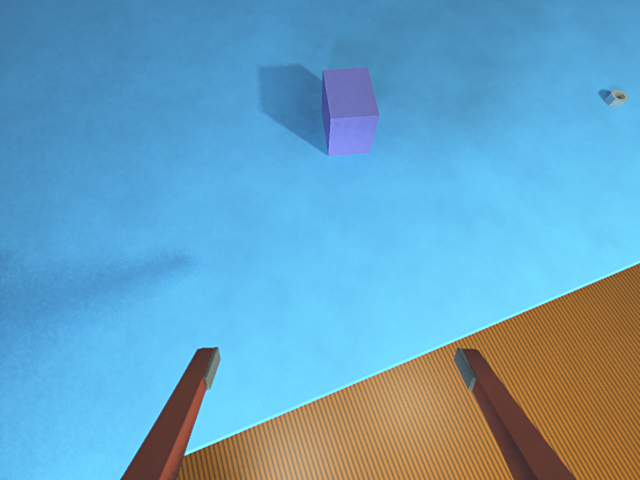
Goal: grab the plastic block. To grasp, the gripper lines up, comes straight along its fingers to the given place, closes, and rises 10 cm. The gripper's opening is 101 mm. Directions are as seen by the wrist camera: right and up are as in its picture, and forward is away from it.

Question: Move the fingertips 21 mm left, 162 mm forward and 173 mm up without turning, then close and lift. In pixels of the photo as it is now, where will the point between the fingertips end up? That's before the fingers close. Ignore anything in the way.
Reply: (306, 111)

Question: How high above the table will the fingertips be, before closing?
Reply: 25 mm

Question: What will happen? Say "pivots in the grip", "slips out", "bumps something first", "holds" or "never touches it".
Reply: bumps something first
